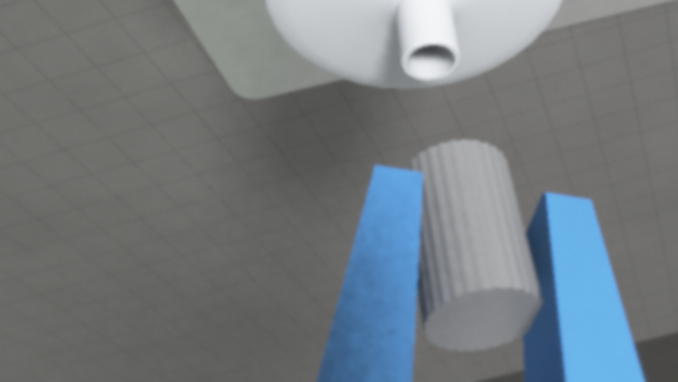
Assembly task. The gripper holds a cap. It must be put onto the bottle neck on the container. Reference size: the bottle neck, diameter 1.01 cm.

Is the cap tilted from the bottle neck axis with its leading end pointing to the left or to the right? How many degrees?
Left, 2°

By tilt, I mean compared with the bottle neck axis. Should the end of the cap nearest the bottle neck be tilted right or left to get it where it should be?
right

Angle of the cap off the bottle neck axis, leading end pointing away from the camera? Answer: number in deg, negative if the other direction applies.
3

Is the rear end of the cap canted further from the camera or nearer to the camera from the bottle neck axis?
Nearer

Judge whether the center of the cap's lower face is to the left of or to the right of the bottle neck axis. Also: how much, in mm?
Right, 1 mm

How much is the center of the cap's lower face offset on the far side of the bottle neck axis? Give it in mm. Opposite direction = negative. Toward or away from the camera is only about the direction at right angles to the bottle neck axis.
0

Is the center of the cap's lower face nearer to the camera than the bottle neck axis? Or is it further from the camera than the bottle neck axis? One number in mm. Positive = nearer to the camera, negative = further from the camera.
0
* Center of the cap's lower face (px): [455, 174]
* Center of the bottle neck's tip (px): [430, 61]
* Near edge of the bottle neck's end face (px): [427, 41]
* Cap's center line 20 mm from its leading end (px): [478, 290]
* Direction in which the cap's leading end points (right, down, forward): [-0.17, -0.69, 0.70]
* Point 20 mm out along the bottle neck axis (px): [445, 156]
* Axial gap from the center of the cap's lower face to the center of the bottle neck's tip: 24 mm
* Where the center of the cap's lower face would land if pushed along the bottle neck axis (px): [437, 59]
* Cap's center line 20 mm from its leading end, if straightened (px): [473, 294]
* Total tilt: 3°
